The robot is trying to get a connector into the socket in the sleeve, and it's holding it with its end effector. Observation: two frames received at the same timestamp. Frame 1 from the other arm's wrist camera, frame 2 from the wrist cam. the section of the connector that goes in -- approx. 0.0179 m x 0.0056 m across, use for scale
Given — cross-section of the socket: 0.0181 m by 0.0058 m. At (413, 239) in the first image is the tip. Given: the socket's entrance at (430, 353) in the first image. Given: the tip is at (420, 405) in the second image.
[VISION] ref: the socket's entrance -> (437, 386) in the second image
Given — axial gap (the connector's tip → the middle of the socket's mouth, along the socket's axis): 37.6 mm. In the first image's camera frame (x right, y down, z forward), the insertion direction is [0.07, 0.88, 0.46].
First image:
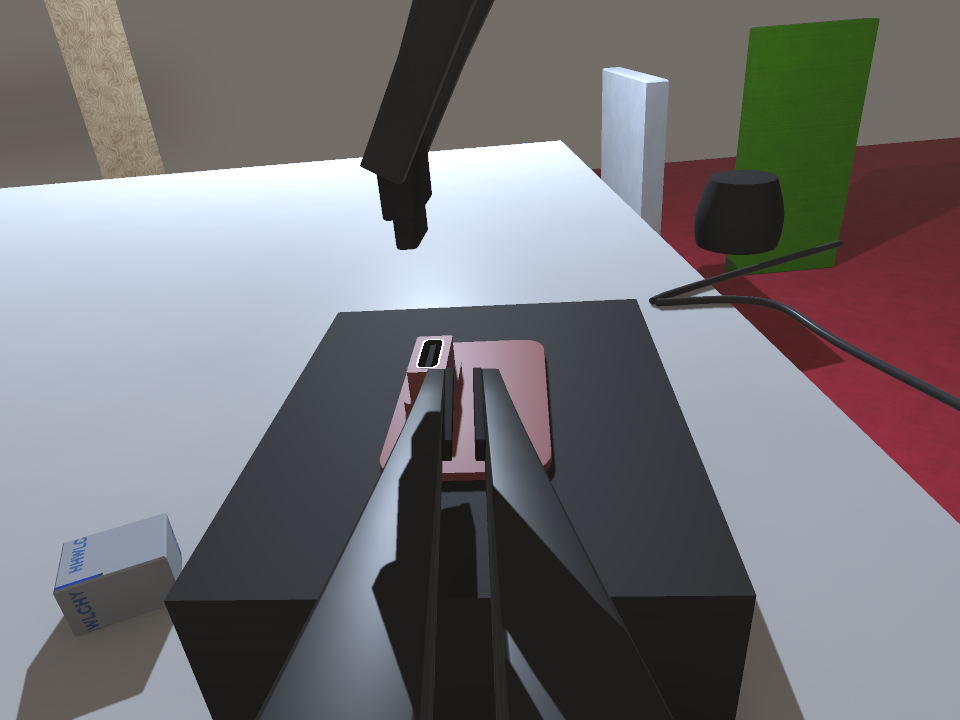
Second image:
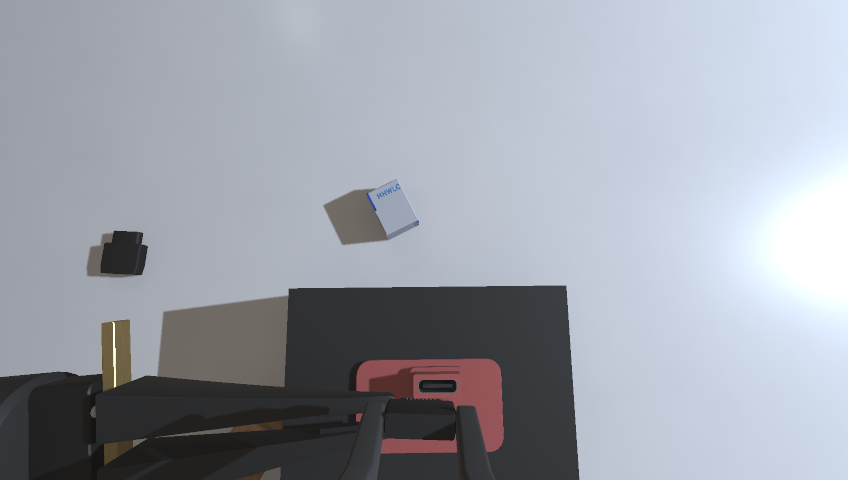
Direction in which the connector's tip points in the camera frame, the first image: [0.07, 0.88, 0.46]
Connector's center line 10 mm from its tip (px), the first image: (408, 201)
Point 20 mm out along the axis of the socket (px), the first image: (423, 290)
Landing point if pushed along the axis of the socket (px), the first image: (428, 365)
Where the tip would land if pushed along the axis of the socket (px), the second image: (421, 387)
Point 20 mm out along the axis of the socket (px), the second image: (439, 395)
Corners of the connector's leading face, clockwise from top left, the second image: (398, 397), (443, 399), (443, 414), (397, 412)

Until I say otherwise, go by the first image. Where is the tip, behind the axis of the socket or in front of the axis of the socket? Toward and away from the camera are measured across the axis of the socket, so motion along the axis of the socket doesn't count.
In front
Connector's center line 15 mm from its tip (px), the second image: (420, 415)

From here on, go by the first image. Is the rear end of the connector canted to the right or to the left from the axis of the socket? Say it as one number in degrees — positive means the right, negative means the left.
0
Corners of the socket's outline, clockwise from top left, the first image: (424, 340), (443, 339), (436, 367), (416, 367)

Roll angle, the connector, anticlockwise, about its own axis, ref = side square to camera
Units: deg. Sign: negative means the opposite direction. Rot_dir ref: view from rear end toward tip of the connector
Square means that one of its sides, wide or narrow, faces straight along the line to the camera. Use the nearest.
-13

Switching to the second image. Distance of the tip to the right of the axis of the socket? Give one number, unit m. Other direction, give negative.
-0.0079

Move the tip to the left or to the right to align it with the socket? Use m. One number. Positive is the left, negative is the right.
-0.0079
